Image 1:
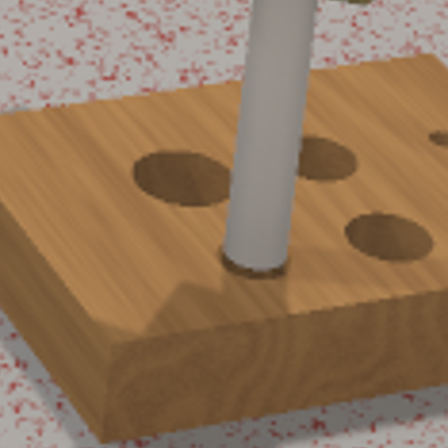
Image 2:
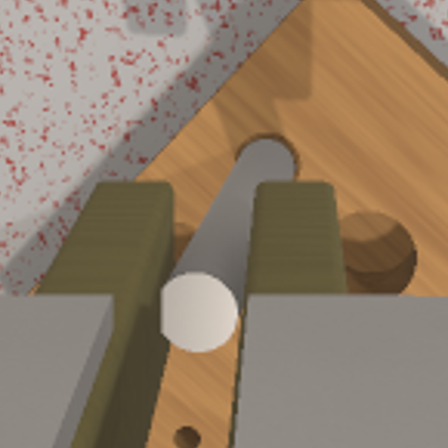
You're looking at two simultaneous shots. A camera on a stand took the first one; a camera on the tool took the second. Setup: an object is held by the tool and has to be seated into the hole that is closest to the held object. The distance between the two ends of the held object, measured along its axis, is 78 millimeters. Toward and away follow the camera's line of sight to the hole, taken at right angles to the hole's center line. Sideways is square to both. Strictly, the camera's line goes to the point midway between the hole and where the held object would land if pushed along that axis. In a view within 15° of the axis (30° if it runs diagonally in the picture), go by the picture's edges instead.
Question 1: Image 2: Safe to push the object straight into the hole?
Yes. It's lined up and straight, so slide it straight in.
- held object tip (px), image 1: (255, 252)
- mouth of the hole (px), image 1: (253, 259)
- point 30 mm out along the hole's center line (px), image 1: (272, 107)
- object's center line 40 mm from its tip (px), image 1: (279, 48)
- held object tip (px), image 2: (266, 166)
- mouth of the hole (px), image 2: (267, 164)
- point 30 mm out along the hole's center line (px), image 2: (246, 208)
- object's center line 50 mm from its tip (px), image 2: (227, 247)
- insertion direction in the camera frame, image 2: [0.09, -0.17, 0.98]
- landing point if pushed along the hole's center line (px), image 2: (267, 164)
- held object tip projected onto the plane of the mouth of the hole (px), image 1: (254, 259)
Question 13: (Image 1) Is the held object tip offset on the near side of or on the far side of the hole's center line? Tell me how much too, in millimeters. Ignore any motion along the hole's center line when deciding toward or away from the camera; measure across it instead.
0.0 mm
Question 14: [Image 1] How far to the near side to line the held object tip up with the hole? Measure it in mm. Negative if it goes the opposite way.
0.0
